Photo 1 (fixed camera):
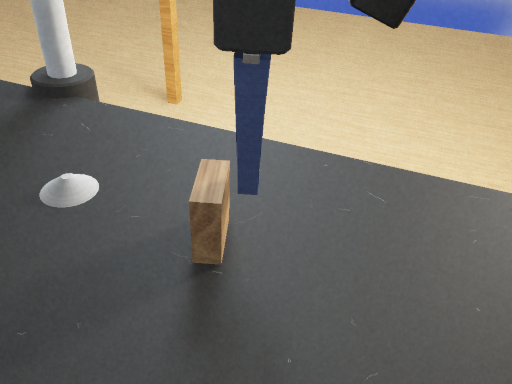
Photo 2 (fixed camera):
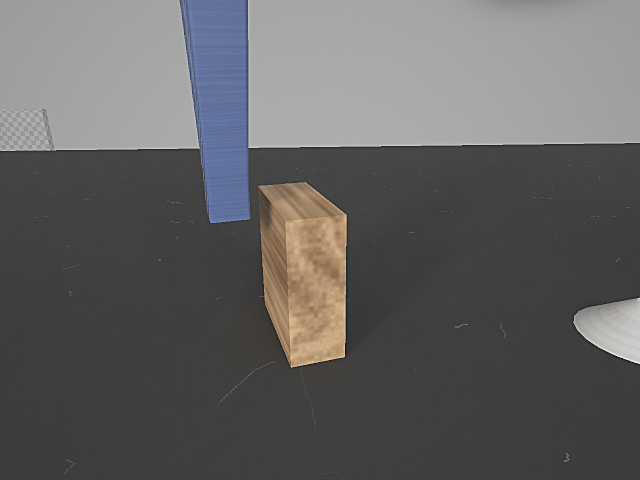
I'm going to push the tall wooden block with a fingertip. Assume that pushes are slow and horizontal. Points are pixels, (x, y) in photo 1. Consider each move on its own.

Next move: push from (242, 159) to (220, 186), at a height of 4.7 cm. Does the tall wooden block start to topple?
No.

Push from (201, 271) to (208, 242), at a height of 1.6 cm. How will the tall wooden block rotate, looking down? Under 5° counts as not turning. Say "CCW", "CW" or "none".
none

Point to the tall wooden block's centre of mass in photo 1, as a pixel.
(211, 211)

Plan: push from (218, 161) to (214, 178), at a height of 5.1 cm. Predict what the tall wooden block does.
It slides along with almost no turn.

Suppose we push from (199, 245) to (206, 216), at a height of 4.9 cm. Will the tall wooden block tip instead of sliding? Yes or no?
No
